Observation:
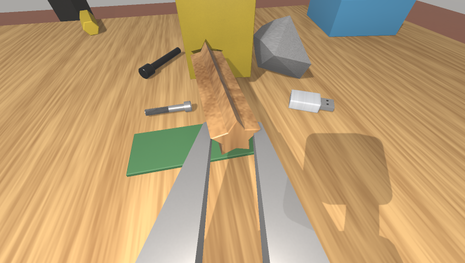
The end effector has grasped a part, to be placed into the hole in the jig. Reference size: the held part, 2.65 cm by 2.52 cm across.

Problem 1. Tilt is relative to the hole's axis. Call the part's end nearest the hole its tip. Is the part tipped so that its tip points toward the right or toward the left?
Its tip points toward the left.
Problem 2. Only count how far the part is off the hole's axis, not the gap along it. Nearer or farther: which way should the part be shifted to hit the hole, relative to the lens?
Farther
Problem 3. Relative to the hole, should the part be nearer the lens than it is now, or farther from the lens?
Farther
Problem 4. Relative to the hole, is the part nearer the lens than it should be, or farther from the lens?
Nearer
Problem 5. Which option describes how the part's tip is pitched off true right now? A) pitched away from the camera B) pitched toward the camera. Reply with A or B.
A
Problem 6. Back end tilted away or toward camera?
toward
